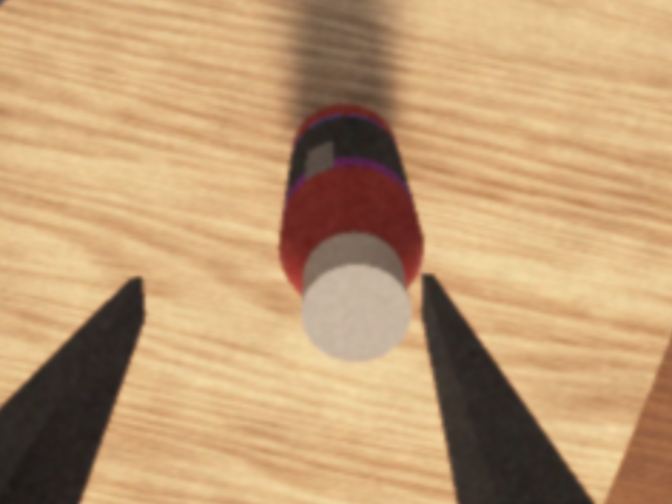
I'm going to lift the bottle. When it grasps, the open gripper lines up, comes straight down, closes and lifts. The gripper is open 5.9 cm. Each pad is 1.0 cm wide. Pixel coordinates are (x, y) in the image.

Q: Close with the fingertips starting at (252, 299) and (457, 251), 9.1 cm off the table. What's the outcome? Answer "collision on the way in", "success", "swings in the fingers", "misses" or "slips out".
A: success
